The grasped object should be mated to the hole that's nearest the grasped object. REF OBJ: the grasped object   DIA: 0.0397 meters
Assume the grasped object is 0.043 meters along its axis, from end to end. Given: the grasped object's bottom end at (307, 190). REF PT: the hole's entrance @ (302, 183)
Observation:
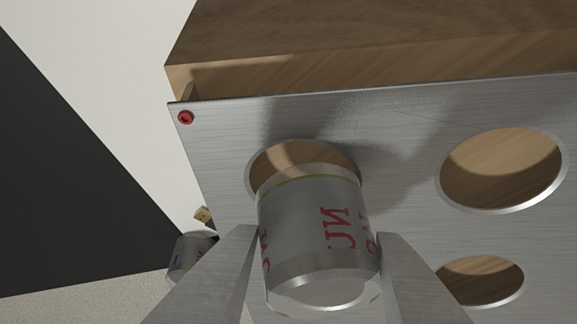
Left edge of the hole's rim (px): (248, 179)
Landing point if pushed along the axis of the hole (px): (307, 181)
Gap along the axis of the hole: 5.0 mm
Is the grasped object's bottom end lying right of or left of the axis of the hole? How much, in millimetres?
Right, 2.0 mm
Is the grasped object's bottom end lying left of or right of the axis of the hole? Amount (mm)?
Right, 2.0 mm
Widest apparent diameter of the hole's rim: 108 px
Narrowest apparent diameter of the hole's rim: 75 px
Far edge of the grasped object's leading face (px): (303, 214)
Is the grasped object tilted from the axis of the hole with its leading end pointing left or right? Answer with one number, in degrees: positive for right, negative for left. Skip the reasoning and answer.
-12
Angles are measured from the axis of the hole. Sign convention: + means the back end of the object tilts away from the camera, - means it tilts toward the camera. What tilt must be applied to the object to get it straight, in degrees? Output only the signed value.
-10
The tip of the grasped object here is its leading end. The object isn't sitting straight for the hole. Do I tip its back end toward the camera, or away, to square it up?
Toward
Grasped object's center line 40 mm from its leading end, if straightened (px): (300, 281)
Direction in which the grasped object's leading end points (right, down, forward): [-0.13, -0.80, 0.59]
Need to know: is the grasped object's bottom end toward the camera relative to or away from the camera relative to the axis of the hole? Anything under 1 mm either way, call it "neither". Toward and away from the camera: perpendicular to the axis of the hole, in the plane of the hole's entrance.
Toward
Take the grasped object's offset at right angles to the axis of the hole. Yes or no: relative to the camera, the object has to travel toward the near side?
No
